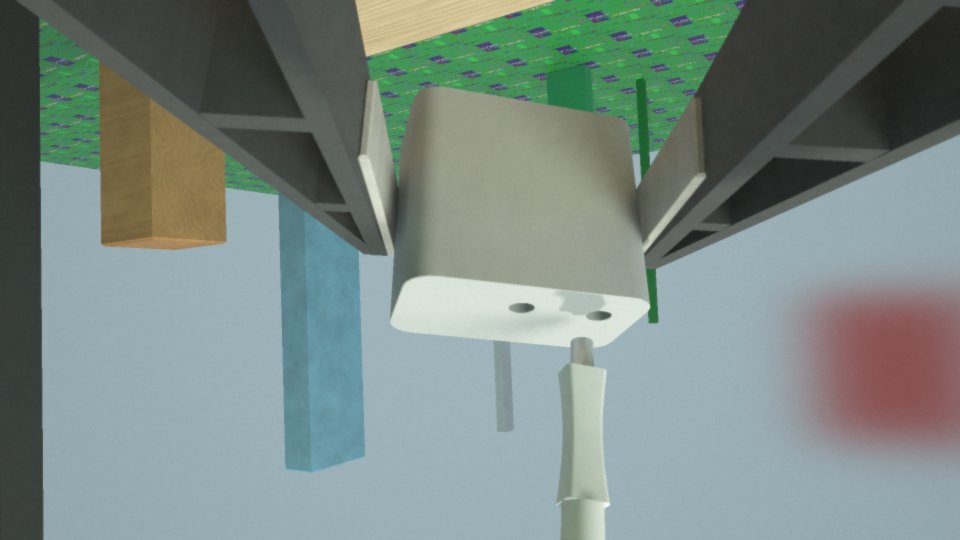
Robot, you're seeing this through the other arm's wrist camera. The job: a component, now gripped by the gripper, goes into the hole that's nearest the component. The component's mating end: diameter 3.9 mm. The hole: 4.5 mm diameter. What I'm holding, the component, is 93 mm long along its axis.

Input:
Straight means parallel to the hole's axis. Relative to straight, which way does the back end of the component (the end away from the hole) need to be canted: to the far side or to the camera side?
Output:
Far side
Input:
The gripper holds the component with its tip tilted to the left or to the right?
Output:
The tip is tilted to the right.
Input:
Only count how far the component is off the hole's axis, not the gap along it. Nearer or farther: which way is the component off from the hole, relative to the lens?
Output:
Nearer
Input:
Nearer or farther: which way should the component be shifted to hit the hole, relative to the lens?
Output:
Farther
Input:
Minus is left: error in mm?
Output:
-3.2 mm
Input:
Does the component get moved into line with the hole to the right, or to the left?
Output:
right
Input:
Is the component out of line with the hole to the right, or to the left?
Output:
left
